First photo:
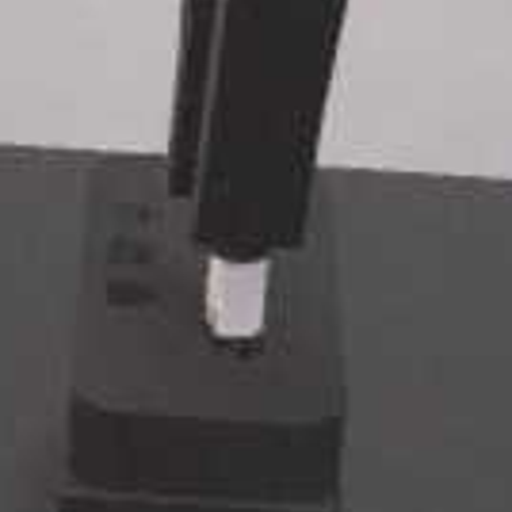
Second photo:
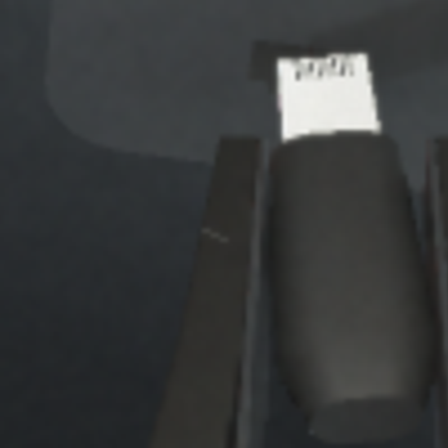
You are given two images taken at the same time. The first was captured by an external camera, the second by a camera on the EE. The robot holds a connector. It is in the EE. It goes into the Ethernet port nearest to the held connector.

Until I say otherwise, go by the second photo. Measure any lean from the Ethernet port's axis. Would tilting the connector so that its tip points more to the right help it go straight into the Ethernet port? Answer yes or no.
yes
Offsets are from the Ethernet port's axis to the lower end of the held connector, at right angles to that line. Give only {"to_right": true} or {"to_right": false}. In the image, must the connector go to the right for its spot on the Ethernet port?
{"to_right": false}
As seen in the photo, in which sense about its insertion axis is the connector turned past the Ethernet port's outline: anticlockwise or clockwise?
anticlockwise
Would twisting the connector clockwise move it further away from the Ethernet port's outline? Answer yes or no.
No
